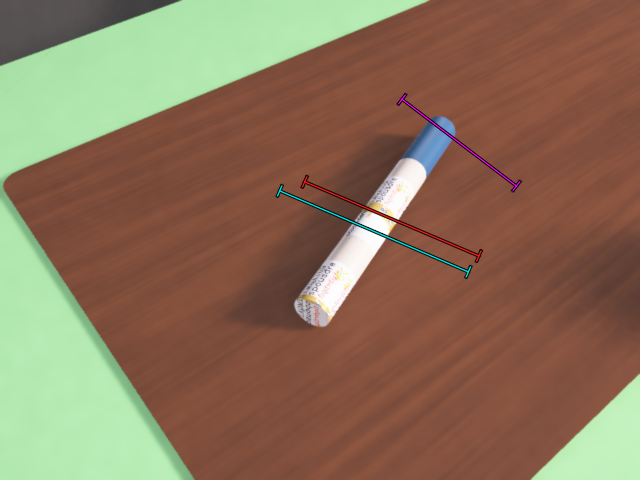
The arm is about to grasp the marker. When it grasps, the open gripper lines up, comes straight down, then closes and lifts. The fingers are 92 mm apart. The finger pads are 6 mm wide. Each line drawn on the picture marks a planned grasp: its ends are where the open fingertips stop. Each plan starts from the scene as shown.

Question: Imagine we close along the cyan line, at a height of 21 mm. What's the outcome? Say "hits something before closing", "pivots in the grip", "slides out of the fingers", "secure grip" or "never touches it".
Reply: never touches it

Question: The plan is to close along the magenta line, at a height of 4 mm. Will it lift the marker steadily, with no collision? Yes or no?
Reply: No
